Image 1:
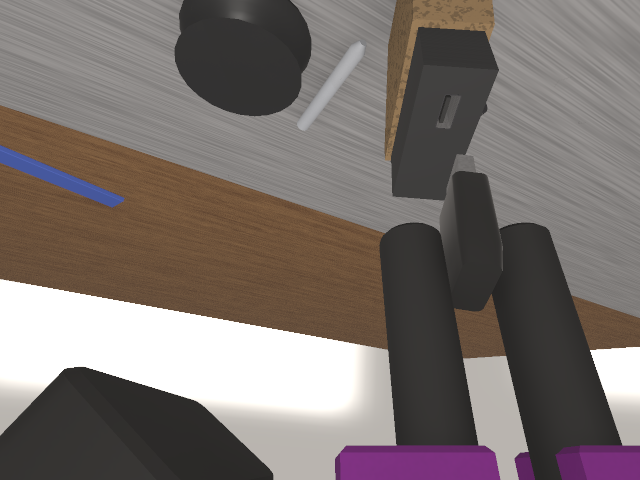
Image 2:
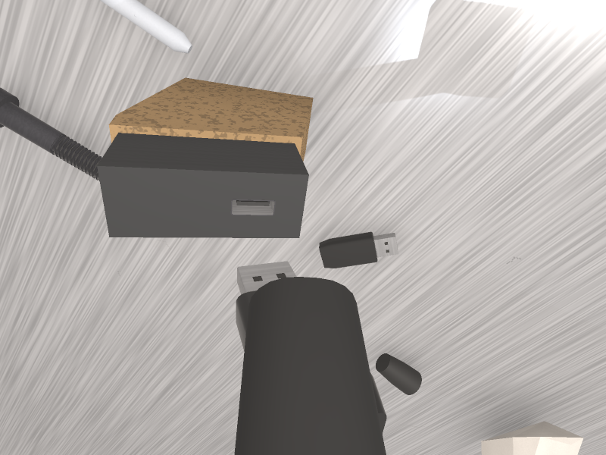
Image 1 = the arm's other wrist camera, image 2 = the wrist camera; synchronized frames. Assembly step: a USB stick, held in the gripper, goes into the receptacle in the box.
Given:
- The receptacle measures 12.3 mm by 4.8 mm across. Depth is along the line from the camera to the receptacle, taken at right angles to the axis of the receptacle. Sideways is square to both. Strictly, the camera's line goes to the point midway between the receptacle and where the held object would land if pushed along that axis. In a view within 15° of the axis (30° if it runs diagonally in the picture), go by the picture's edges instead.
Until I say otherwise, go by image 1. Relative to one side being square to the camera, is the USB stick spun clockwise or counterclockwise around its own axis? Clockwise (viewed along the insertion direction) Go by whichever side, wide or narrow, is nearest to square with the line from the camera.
Clockwise
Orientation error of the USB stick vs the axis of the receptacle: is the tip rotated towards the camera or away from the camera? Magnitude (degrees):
10 deg away
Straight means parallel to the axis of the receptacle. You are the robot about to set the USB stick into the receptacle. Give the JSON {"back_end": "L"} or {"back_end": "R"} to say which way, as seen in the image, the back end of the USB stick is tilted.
{"back_end": "L"}
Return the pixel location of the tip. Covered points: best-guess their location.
[459, 173]
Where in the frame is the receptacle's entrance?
[447, 112]
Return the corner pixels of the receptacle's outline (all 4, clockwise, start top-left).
[445, 94], [461, 95], [450, 128], [435, 127]
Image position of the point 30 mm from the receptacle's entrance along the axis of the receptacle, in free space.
[459, 175]
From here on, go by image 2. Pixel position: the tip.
[262, 271]
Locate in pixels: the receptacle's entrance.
[253, 207]
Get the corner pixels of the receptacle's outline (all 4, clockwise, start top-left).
[232, 200], [274, 201], [273, 215], [231, 214]
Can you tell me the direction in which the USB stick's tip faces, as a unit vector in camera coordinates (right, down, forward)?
[-0.33, -0.46, 0.83]
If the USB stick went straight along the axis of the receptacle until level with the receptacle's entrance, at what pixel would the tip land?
[253, 207]
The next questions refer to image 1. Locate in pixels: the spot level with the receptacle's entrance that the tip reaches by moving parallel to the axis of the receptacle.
[447, 112]
